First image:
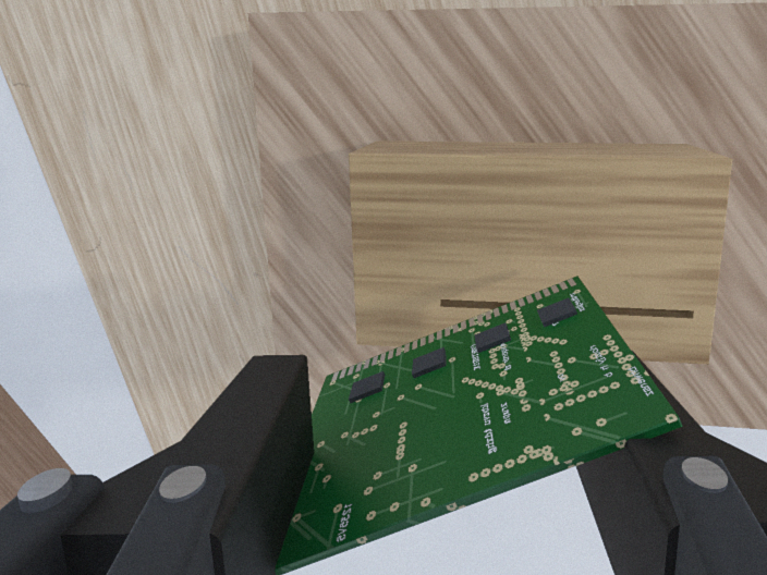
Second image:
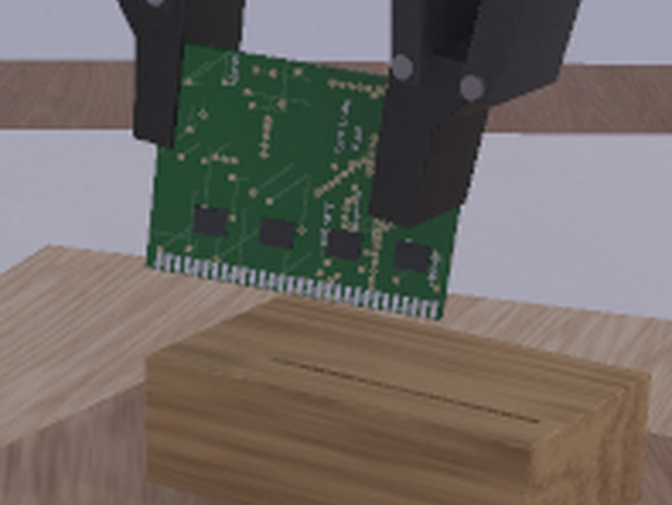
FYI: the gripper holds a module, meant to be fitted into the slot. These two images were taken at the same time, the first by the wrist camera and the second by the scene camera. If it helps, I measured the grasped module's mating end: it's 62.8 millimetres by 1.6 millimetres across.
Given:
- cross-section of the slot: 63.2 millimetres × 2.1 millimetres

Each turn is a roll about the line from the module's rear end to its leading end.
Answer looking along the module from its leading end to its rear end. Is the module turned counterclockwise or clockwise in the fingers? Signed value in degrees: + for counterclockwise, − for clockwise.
-23
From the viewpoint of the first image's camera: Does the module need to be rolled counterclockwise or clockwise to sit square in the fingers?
clockwise
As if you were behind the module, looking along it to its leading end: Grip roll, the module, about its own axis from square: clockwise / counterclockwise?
counterclockwise
